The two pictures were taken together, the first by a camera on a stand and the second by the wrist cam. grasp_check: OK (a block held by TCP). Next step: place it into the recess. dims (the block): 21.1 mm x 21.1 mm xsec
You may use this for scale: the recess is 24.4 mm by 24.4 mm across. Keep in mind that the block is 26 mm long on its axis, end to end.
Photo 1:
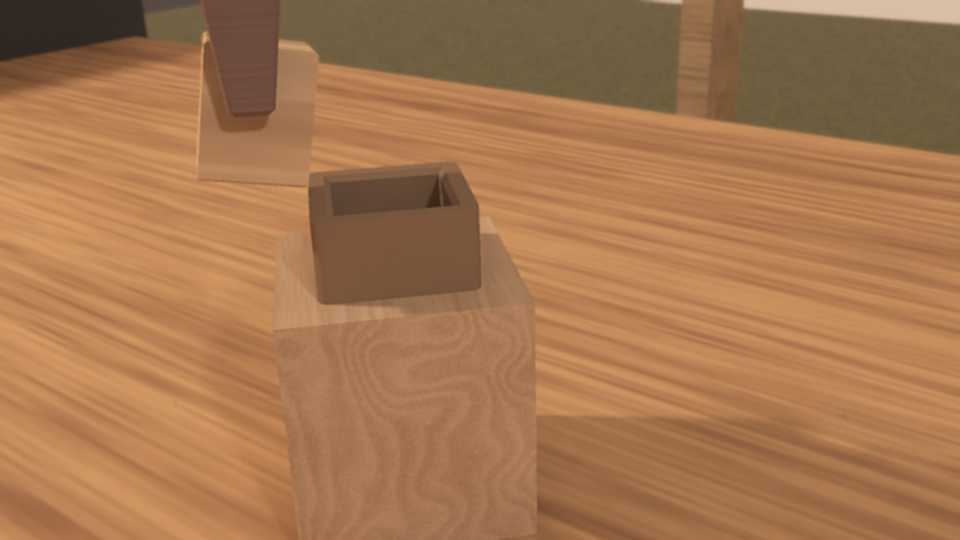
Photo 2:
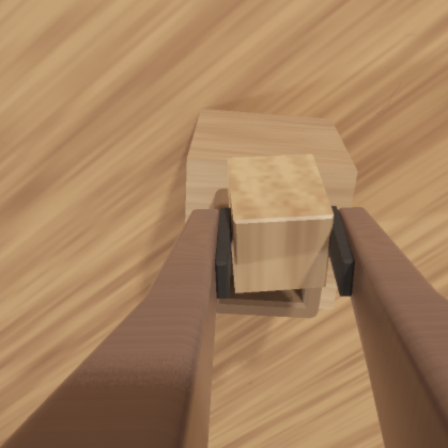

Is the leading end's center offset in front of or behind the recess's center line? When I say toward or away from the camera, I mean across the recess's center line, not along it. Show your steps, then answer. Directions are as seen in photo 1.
Photo 1: leading end at [250, 173], recess at [388, 189]
Photo 2: leading end at [269, 190], recess at [267, 268]
Let g be the gap along the axis, d the offset away from photo 1's camera, and s the offset to the right in photo 1
s ≈ -28.0 mm
In photo 1 it looks 5.1 mm out along the axis: 0.95 g + 0.32 d + 0.02 s = 5.1
In photo 2 it looks 1.8 mm across the axis (right is positive): 0.99 d - 0.15 s = 1.8
Solving: g = 6.8 mm, d = -2.4 mm
Final answer: in front
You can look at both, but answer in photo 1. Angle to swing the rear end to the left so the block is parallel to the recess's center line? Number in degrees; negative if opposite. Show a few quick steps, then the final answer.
Leading end at [250, 173]
10 mm back along its center line: [253, 124]
If it were straight, that would be at [244, 125]
The difference has a component of 8.9 px to the right
At about 5.09 px/mm, that's 8.9 / 5.09 = 1.7 mm
Its rear end leans asin(1.7 / 10) = 10° that way, so its leading end points to the left
Final answer: 10
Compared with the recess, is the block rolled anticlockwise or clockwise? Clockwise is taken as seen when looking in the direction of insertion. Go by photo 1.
anticlockwise
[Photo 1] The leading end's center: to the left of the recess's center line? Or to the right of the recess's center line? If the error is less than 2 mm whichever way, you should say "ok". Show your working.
Leading end at [250, 173], recess at [388, 189]
Gap along the axis ≈ 6.8 mm
Pushed straight in, it lands at [254, 204]
Its miss has a component of 135.1 px to the left
Scale that way ≈ 4.82 px/mm
Offset = 135.1 / 4.82 = 28.0 mm
Final answer: left
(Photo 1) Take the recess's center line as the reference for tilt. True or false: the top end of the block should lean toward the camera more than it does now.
True
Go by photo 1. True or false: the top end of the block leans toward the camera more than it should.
False
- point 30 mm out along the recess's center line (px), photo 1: [379, 48]
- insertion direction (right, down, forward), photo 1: [0.03, 0.92, 0.39]
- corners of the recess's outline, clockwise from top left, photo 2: [228, 229], [314, 234], [303, 305], [223, 300]
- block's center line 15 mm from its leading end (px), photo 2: [276, 225]
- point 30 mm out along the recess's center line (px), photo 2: [271, 334]
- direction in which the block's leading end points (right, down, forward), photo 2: [-0.11, -0.60, 0.79]
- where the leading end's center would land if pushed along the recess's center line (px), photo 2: [268, 180]
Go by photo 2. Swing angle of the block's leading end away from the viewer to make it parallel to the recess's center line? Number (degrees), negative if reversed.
11
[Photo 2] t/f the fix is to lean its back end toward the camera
true
